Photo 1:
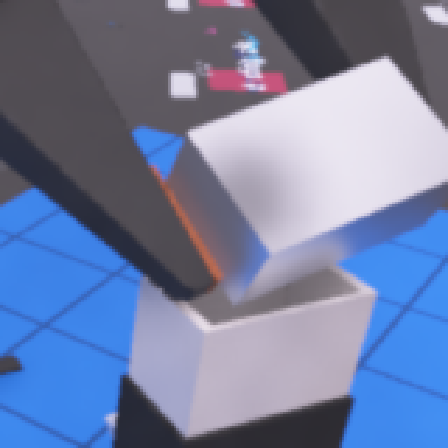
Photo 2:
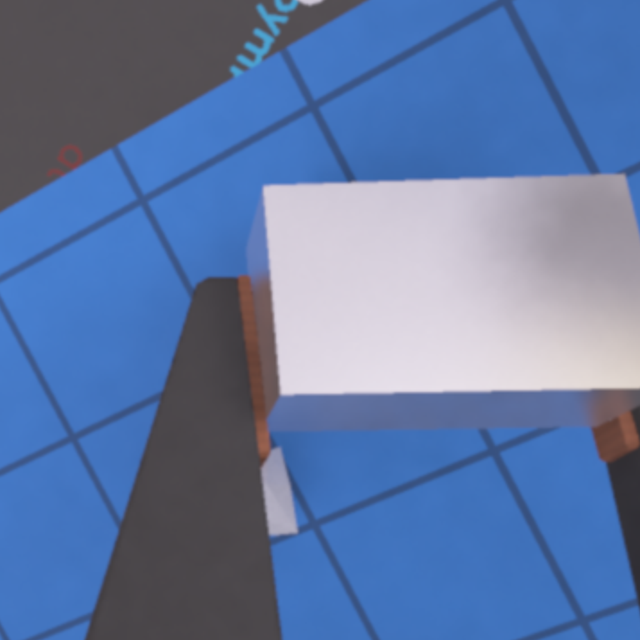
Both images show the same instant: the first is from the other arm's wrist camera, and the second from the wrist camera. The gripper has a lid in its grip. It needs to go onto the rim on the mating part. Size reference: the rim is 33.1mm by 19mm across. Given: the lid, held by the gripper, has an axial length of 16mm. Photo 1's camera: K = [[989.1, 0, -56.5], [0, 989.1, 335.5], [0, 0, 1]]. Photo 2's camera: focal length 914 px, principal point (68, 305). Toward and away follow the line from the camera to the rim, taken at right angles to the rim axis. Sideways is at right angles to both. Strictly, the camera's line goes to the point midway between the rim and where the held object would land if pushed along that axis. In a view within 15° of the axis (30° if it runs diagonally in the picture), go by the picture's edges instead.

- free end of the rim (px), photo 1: (257, 283)
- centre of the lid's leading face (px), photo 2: (412, 334)
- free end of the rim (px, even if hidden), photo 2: (447, 305)
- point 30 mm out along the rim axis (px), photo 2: (495, 353)
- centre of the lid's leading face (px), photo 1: (291, 210)
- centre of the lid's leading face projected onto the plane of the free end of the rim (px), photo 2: (401, 317)
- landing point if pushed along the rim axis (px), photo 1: (277, 272)
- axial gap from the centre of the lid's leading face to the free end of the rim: 12 mm
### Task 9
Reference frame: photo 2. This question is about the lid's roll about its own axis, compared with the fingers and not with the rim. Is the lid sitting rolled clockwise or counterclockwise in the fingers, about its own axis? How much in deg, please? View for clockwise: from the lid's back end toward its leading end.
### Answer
clockwise, 1 deg
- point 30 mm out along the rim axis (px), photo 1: (293, 109)
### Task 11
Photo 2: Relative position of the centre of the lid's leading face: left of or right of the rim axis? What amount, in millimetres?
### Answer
left, 5 mm
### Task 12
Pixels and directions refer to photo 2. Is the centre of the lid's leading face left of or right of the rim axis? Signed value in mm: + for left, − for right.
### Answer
+5
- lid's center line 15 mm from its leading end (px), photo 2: (453, 285)
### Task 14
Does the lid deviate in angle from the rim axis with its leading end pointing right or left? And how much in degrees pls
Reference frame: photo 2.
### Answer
left, 8 deg
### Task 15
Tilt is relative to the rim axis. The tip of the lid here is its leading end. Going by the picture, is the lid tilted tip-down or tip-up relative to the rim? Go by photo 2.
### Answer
tip-down
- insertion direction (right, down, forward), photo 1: [0.00, 0.83, 0.55]
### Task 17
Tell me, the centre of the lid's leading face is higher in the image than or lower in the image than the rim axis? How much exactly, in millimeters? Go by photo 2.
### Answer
lower, 2 mm
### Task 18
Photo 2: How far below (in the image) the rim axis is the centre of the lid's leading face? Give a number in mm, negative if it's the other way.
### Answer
+2
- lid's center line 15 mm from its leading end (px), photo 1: (328, 155)
